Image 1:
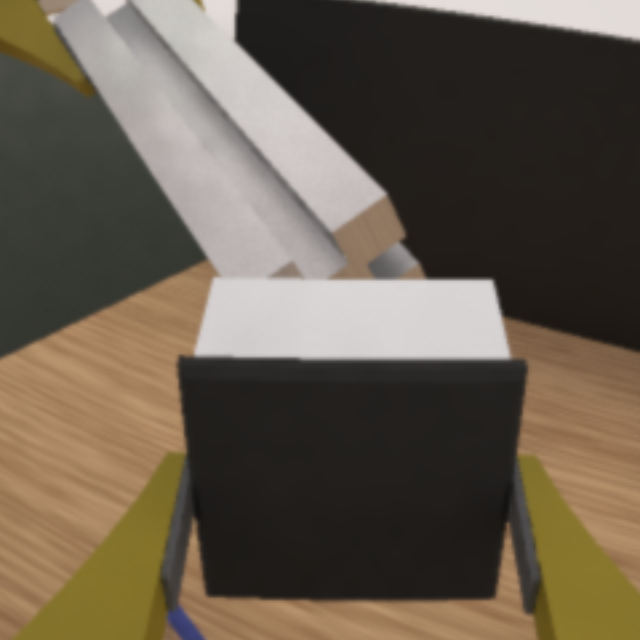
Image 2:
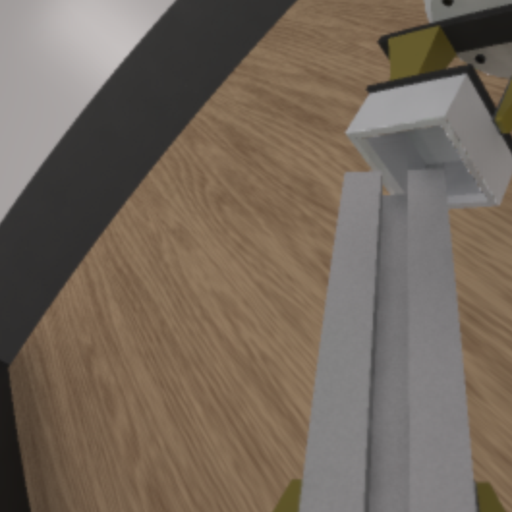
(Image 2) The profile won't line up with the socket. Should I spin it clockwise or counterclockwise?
Spin it 25° counterclockwise.
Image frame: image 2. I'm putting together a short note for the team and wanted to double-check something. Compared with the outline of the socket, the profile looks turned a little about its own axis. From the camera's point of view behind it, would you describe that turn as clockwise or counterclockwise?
Clockwise
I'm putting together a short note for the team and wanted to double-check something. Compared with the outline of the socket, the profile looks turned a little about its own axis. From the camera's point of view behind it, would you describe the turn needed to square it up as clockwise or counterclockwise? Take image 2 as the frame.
Counterclockwise
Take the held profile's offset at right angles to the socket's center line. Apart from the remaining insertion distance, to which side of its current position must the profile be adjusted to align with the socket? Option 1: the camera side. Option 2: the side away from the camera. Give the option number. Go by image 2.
2
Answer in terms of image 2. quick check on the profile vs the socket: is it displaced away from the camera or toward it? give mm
toward the camera, 3 mm
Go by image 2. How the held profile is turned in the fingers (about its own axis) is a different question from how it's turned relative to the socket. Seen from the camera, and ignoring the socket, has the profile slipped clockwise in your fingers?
No
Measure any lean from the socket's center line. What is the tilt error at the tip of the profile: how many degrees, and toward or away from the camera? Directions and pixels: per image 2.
28° away from the camera
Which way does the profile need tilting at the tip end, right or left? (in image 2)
Right
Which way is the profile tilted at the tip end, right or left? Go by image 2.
Left
